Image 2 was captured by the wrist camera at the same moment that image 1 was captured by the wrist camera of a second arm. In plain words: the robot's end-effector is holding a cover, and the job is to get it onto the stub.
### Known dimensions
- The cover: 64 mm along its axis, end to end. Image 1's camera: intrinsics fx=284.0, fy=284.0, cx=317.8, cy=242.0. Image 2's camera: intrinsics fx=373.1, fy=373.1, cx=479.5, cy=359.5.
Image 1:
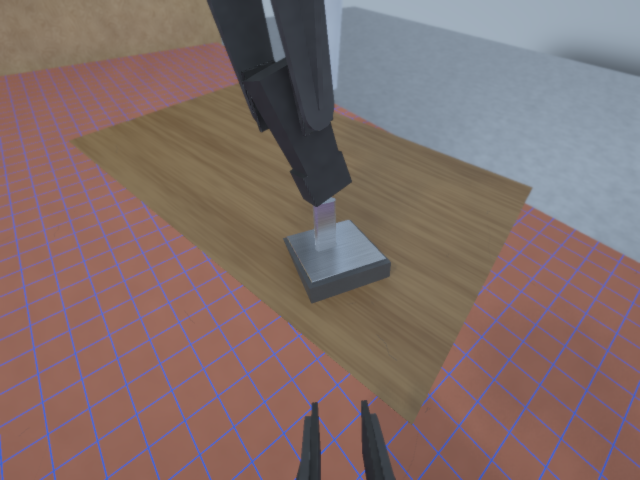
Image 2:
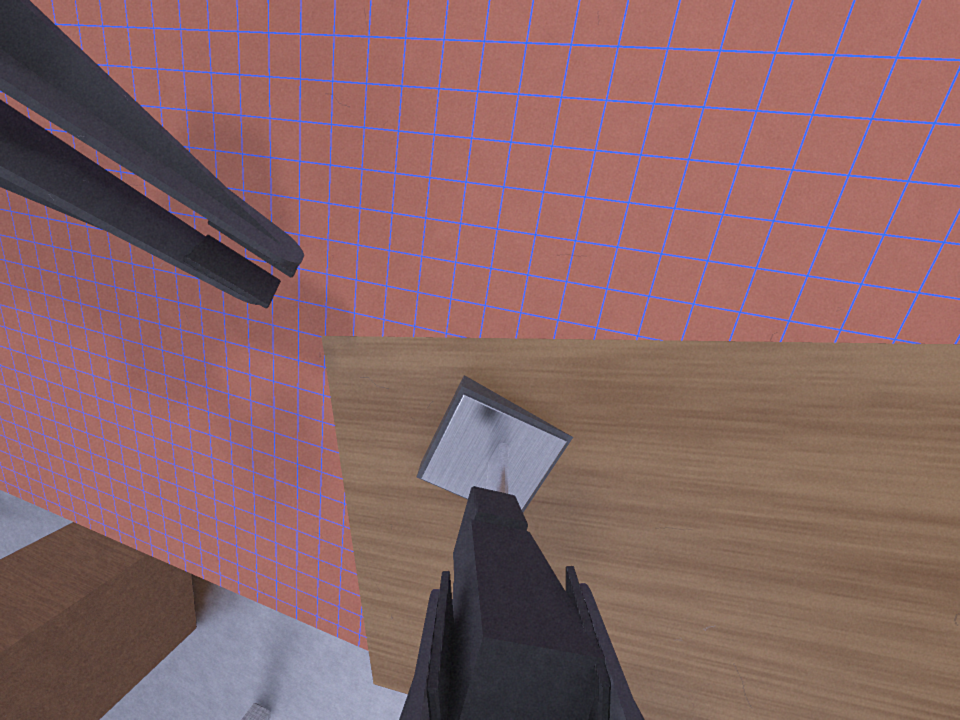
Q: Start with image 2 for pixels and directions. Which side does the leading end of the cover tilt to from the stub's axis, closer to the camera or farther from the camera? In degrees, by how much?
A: farther, 17 deg

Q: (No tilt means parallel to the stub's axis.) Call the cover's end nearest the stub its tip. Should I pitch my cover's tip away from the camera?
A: No.

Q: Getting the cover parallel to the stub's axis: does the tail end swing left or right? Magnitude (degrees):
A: left, 9 deg

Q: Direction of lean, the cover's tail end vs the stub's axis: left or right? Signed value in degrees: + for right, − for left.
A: 9

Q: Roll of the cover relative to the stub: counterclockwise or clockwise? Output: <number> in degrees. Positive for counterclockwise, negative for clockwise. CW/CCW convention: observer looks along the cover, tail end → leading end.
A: 9

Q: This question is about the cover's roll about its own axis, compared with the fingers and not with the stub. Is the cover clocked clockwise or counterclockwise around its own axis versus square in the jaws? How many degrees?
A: clockwise, 18 deg
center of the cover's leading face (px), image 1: x=327, y=190
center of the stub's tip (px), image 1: x=323, y=201
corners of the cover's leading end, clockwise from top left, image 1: x=302, y=198, x=336, y=174, x=353, y=181, x=316, y=208
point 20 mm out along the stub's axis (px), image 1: x=322, y=168
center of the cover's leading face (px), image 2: x=484, y=525
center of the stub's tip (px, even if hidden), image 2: x=495, y=509
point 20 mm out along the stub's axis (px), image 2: x=493, y=555
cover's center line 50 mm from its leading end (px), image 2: x=511, y=646
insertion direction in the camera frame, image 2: [0.08, -0.35, 0.93]
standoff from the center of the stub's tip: 0.0084 m
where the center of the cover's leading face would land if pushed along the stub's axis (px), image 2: x=486, y=507
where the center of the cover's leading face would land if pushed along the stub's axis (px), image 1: x=327, y=203

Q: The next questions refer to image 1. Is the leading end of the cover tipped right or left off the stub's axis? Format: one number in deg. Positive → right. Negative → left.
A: 18
